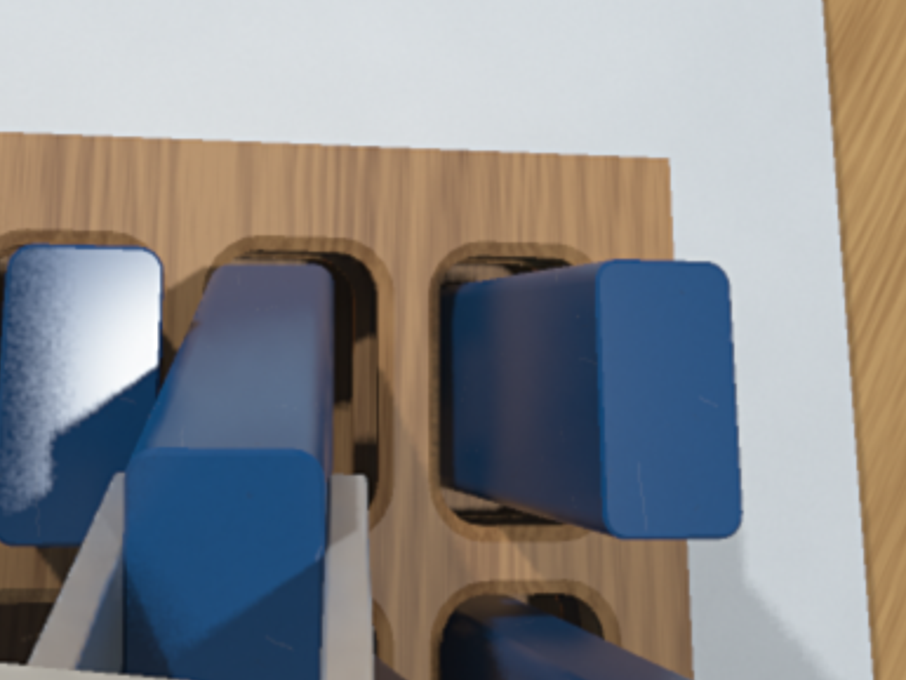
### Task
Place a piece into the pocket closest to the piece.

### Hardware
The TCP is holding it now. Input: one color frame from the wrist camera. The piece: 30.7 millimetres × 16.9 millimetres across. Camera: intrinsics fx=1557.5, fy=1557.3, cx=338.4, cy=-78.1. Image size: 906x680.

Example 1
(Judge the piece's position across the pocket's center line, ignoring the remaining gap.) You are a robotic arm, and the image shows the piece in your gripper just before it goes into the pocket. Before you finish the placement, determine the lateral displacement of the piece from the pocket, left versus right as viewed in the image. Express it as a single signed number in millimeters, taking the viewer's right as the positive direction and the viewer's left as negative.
-5.5 mm
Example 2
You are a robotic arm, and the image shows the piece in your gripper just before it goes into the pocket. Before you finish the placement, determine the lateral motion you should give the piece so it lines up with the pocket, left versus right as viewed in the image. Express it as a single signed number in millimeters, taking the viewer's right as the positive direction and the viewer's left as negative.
+5.5 mm
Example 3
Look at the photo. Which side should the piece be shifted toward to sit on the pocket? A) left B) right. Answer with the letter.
B
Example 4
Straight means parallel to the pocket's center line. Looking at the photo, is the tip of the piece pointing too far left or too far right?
It's pointing too far right.
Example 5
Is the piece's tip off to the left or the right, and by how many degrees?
The right, 12°
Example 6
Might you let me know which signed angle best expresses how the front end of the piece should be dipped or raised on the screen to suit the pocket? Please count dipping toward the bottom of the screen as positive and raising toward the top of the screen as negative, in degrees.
+14°
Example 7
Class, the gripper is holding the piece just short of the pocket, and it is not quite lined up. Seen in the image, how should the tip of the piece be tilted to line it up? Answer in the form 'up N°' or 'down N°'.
down 14°
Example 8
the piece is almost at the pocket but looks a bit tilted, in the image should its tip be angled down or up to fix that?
its tip should be angled down.
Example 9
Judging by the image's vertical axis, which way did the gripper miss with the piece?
Up
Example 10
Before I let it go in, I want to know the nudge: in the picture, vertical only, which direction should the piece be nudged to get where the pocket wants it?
Down
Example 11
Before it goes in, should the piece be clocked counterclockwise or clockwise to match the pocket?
clockwise
